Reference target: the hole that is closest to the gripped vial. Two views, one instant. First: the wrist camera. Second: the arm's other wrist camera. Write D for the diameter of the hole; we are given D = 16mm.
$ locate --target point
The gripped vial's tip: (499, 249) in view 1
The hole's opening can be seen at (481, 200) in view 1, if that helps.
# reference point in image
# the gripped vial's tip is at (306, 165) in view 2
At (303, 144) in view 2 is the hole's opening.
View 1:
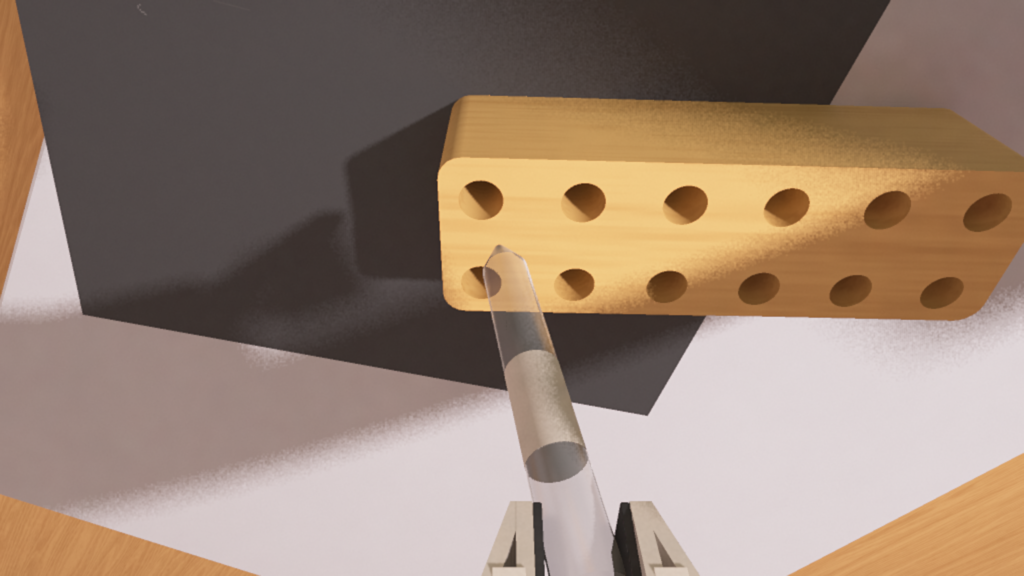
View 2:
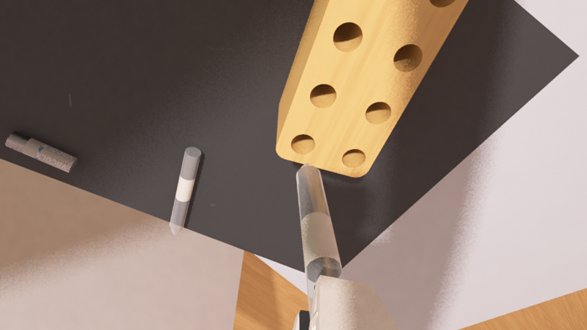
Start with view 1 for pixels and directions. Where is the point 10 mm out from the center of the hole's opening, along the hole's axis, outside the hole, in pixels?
(479, 214)
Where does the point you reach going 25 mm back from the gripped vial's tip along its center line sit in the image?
(512, 297)
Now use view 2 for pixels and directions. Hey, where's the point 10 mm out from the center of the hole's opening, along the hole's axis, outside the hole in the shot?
(303, 153)
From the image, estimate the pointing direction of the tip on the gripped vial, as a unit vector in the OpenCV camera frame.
[-0.04, -0.47, 0.88]
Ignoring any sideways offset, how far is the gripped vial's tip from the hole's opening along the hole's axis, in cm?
3.22 cm
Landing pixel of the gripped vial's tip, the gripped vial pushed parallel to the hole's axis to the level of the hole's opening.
(305, 135)
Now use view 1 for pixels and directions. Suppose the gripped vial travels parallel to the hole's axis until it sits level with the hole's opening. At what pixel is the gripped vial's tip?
(500, 198)
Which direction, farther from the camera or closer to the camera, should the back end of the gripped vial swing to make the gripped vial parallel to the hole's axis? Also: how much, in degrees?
0.9° farther
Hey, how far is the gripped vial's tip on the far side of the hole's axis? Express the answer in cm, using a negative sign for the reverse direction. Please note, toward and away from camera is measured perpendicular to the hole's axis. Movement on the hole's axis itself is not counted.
-0.12
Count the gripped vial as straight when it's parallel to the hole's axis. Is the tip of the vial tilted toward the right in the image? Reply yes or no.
no
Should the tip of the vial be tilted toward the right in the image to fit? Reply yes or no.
yes
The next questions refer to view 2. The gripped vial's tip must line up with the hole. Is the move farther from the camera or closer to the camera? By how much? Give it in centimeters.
0.69 cm farther
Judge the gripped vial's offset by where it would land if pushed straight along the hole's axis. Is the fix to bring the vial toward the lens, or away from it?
Away from the lens, 6.9 mm.
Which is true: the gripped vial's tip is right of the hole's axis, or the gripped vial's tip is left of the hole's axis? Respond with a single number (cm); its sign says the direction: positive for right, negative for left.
0.17
